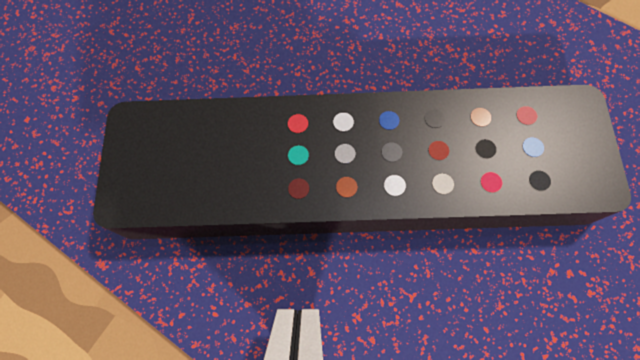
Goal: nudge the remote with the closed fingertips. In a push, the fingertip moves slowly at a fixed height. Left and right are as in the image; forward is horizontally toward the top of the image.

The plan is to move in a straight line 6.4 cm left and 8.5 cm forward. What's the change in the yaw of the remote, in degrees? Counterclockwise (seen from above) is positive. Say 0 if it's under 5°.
-27
